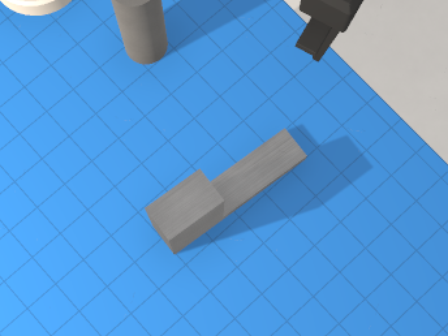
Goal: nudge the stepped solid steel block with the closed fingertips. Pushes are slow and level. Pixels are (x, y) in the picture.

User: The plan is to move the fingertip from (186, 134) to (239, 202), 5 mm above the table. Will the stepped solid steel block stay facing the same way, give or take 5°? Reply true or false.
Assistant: false

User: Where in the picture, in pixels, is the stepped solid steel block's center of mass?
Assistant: (200, 205)

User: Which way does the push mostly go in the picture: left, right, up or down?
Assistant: down
